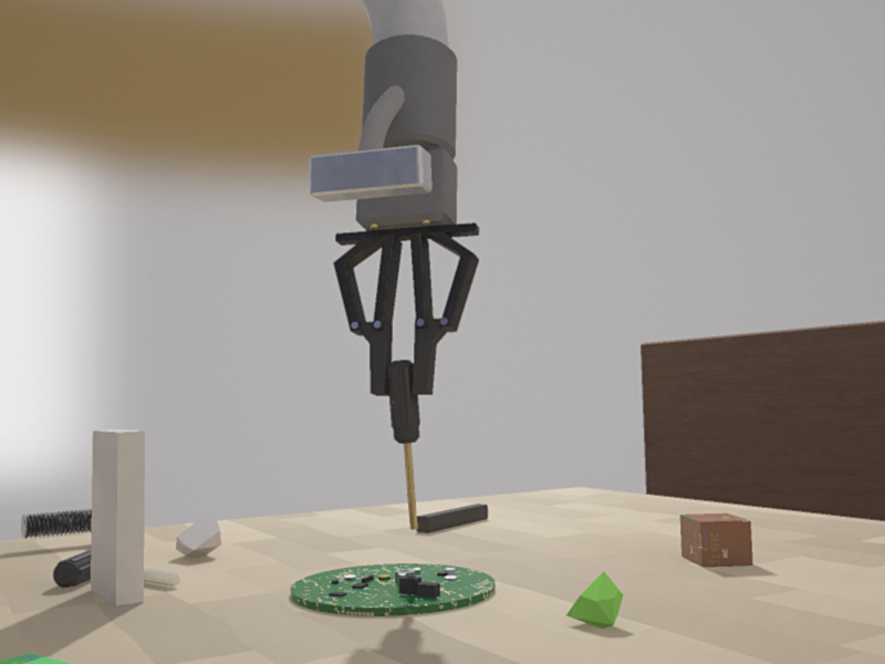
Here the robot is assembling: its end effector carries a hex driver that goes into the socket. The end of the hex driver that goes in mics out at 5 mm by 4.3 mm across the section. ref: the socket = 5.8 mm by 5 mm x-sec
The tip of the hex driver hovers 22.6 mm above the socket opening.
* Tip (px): [413, 529]
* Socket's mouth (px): [405, 570]
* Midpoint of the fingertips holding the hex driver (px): [401, 394]
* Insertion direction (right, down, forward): [0.02, 1.00, -0.08]
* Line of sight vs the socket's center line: 79.0 degrees
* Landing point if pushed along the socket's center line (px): [414, 567]
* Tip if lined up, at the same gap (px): [404, 532]
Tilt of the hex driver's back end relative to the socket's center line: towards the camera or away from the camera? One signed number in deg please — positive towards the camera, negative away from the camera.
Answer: -0.3
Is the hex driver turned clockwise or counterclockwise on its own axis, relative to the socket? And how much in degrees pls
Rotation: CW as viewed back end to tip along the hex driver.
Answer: Hard to tell from this view: somewhere between 17.0 degrees clockwise and 46.0 degrees counterclockwise. I'd look again from closer, or from another side.
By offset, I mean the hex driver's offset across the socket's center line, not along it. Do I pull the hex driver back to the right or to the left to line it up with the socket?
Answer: left
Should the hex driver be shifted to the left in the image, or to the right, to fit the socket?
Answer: It should be shifted to the left.
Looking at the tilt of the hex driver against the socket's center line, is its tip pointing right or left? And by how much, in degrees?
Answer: Right, 3.5 degrees
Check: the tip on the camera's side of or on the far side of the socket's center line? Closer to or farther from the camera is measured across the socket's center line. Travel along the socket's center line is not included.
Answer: Far side
